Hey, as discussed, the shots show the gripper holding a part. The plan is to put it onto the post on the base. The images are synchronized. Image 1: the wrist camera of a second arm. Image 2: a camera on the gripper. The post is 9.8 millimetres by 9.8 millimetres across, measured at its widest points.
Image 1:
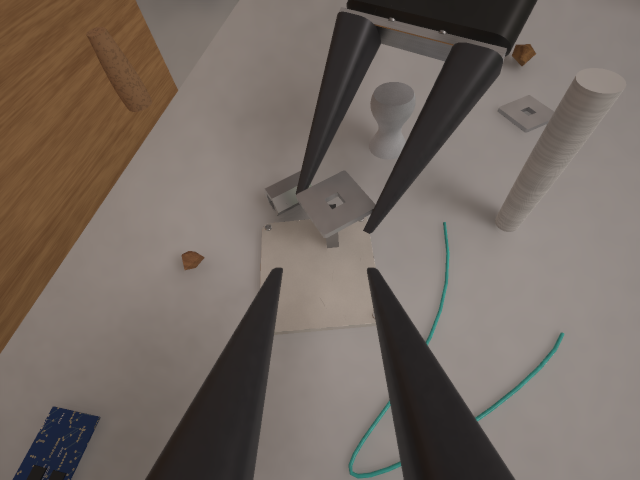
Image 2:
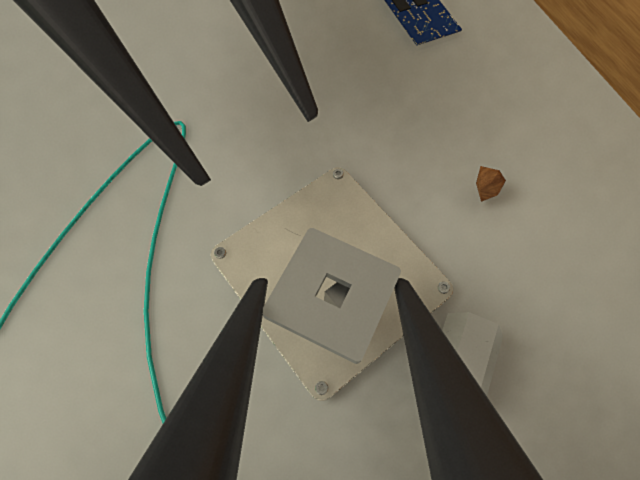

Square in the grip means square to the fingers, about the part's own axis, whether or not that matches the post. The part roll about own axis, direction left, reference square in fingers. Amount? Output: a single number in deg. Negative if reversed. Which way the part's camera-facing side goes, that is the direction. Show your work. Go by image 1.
Across its leading end, its midline runs from (309, 218) to (360, 191)
Square in the fingers, that would run from (318, 225) to (351, 185)
So it's rolled about 26° left
=> 26
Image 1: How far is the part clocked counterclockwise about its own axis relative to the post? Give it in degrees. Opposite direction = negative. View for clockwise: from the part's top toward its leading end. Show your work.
Across its leading end, its midline runs from (309, 218) to (360, 191)
Matched to the post, that would run from (306, 208) to (365, 201)
So it's rolled about 26° counterclockwise
=> 26
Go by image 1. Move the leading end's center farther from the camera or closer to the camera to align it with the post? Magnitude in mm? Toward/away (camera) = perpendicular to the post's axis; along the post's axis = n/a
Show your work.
Image 1: leading end at (335, 204), post at (329, 209)
Image 2: leading end at (332, 294), post at (341, 293)
Let g be the gap along the axis, d the offset away from image 1's camera, and s the offset to the right in image 1
s ≈ 4.5 mm
In image 1 it looks 3.2 mm out along the axis: 0.62 g + 0.78 d - 0.01 s = 3.2
In image 2 it looks -1.1 mm out along the axis: 0.31 g - 0.63 d - 0.71 s = -1.1
Solving: g = 5.8 mm, d = -0.5 mm
=> farther, 0.5 mm
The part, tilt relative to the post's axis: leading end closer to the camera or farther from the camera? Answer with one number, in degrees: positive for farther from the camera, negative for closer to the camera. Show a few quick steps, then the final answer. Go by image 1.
Leading end at (335, 204)
10 mm back along its center line: (334, 195)
If it were straight, that would be at (334, 195)
The difference has a component of 0.1 px closer to the camera
At about 1.14 px/mm, that's 0.1 / 1.14 = 0.1 mm
Its top leans asin(0.1 / 10) = 1° that way, so its leading end points farther from the camera
=> 1
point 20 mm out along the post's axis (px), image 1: (327, 191)
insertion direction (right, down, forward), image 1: [0.08, 0.54, 0.83]
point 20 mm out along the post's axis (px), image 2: (344, 276)
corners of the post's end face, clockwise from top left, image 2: (324, 291), (343, 277), (358, 295), (339, 309)
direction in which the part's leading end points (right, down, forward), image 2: [-0.05, 0.43, 0.90]
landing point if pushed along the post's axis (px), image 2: (332, 298)
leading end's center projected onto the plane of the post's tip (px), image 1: (335, 209)
